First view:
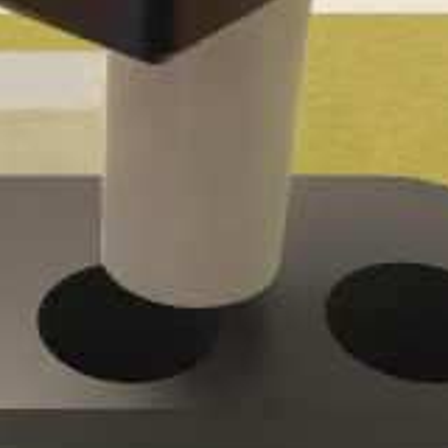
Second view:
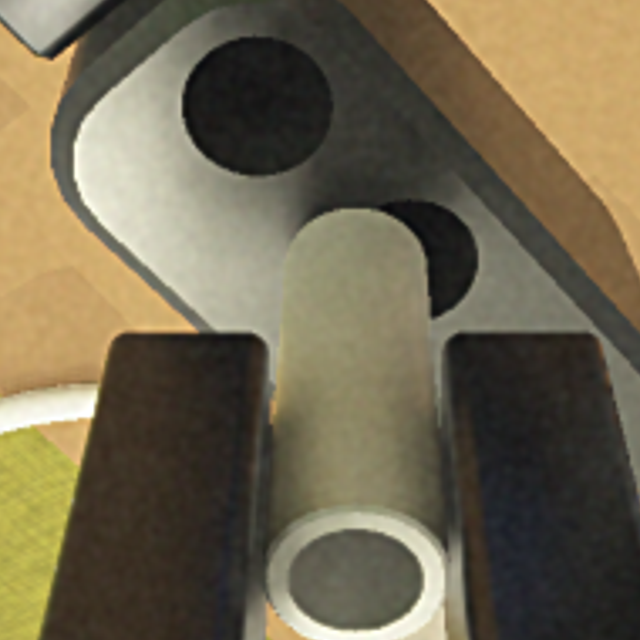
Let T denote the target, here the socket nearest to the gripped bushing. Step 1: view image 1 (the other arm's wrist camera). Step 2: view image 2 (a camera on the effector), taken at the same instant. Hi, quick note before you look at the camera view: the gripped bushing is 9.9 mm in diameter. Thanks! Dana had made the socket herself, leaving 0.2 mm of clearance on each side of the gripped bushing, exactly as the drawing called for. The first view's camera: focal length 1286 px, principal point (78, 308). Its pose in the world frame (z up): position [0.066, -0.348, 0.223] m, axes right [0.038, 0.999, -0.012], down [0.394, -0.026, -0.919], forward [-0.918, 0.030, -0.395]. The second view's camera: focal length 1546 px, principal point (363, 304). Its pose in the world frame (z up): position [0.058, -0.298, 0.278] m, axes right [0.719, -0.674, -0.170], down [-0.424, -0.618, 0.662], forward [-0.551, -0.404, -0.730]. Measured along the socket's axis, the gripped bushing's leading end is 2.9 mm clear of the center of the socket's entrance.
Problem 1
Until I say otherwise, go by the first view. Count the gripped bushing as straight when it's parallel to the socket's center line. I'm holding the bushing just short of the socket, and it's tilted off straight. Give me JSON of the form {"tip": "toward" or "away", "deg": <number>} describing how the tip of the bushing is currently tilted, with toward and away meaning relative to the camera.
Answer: {"tip": "toward", "deg": 3}
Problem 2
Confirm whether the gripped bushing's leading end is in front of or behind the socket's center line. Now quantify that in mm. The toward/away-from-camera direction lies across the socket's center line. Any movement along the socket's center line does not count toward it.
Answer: 2.5 mm behind
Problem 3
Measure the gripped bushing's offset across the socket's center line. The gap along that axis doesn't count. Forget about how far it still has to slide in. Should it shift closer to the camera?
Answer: Yes
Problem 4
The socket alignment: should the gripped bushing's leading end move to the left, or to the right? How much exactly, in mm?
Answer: 3.2 mm left
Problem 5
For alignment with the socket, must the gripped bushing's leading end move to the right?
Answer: no
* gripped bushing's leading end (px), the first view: (190, 253)
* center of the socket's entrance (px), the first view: (128, 319)
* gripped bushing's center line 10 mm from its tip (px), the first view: (202, 92)
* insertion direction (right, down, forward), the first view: [0.00, 0.76, 0.65]
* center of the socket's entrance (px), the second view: (407, 263)
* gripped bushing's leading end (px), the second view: (355, 270)
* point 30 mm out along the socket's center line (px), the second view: (450, 524)
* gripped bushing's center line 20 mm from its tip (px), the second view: (355, 444)
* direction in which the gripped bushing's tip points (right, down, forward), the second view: [-0.01, -0.53, 0.85]
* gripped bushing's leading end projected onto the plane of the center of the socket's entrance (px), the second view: (353, 250)
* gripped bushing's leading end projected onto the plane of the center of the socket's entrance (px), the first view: (187, 293)
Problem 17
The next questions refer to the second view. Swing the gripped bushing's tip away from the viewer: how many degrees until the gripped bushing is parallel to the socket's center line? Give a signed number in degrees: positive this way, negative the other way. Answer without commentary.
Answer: 1
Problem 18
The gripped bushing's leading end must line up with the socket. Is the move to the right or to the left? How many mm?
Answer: 3.7 mm right
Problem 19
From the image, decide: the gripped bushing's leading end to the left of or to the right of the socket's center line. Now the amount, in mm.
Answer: 3.7 mm left
